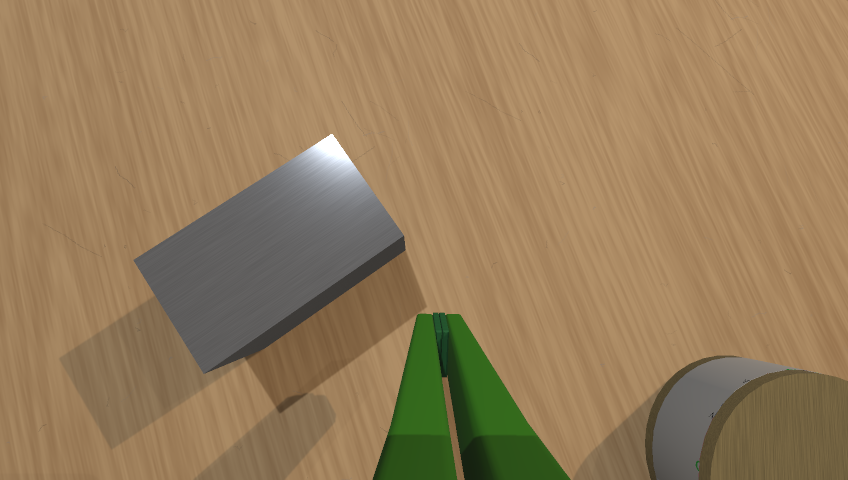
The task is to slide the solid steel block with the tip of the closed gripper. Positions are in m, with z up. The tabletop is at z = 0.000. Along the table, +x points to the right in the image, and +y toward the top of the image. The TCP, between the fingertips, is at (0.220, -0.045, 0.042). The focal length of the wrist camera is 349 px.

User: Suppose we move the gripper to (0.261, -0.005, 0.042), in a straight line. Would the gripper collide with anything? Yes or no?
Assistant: No

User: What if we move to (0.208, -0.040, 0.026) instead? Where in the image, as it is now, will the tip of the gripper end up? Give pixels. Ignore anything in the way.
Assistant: (403, 317)

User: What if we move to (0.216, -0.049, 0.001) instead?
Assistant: (422, 331)

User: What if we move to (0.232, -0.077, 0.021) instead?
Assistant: (464, 410)

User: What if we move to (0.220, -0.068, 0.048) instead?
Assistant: (440, 410)
